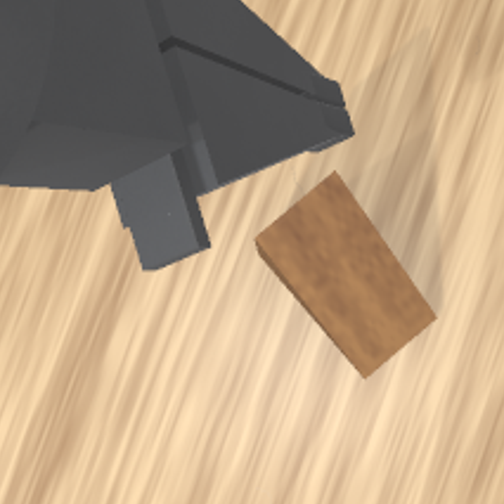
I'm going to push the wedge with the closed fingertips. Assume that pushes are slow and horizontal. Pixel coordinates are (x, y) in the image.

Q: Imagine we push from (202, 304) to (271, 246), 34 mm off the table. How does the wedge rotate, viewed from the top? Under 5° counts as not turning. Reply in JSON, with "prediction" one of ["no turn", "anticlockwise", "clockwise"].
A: {"prediction": "clockwise"}
